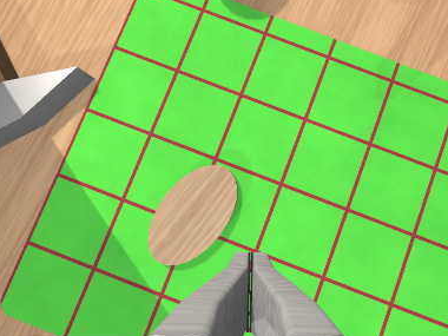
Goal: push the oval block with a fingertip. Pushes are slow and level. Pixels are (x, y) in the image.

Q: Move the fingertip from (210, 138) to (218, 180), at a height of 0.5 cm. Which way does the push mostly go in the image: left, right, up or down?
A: down

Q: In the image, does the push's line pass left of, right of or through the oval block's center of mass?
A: Right of it

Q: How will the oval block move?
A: It slides, and turns clockwise by about 20° (seen from above).
